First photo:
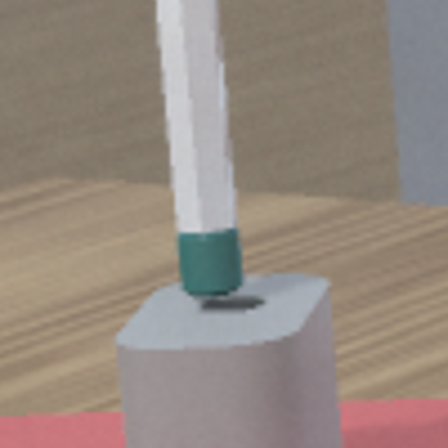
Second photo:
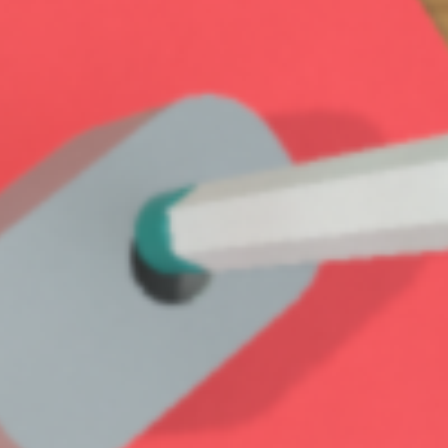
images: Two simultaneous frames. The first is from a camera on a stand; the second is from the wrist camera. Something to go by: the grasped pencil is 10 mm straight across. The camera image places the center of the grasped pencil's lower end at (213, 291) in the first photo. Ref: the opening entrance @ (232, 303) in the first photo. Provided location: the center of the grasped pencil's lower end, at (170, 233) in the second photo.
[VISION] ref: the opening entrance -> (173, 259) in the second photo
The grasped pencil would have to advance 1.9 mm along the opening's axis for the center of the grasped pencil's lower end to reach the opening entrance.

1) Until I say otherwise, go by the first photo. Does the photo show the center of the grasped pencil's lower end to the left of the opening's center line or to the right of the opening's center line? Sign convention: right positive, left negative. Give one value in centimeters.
-0.29
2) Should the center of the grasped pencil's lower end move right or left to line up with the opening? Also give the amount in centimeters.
0.29 cm right
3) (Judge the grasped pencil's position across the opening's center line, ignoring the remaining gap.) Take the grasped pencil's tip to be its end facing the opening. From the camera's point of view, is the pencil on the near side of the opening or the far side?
The far side.
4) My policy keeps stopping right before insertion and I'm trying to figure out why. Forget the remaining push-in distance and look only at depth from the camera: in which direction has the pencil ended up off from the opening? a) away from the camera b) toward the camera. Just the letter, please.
a
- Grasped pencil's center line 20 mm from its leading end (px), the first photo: (201, 167)
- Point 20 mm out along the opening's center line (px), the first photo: (221, 179)
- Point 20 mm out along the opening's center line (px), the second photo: (243, 251)
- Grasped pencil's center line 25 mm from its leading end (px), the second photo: (260, 219)
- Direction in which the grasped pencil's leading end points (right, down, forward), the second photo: [-0.46, -0.01, 0.89]
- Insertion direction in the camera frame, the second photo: [-0.46, -0.01, 0.89]
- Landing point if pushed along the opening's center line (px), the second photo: (164, 233)
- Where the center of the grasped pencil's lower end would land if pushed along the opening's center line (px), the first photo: (214, 303)
